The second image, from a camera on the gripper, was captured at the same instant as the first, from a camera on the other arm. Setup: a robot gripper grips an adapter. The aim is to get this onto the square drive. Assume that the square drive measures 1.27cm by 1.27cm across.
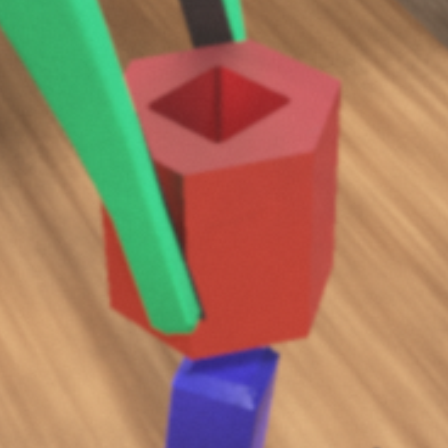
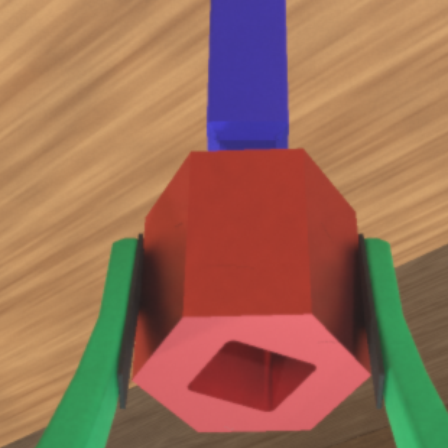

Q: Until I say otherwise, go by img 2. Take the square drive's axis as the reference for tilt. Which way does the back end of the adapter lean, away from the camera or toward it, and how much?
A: Toward the camera, 7 degrees.
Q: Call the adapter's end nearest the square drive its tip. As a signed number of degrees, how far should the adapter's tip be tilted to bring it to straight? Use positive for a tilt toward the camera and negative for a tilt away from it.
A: +7°
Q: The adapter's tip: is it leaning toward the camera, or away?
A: away
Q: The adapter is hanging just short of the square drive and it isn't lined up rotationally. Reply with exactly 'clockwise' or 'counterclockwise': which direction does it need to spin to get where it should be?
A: counterclockwise
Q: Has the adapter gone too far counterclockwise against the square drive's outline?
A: No
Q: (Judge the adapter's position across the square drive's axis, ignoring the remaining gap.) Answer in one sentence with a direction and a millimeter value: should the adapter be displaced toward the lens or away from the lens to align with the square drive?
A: It should be displaced 2.3 mm away from the lens.
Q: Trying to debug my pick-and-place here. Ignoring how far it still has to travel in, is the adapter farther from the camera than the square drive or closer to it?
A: Closer
